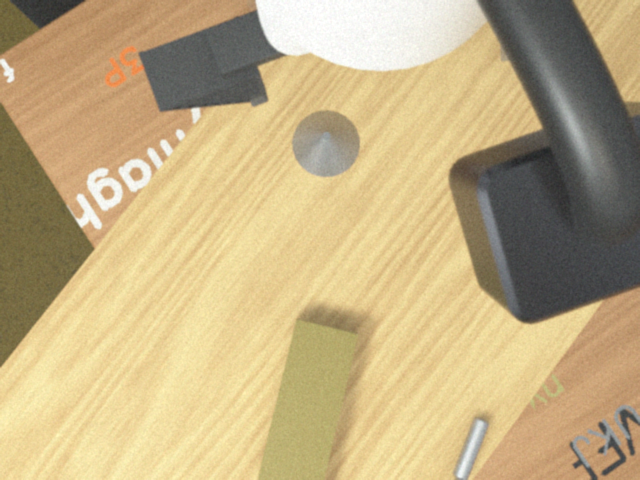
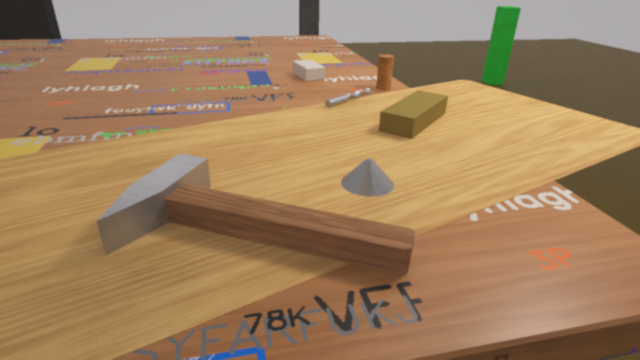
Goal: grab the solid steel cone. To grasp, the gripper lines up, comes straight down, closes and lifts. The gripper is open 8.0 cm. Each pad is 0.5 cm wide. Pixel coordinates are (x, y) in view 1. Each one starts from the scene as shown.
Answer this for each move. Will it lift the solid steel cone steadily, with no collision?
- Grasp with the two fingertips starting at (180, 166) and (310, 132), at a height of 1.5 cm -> No.
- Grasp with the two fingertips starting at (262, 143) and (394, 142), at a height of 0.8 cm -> No.
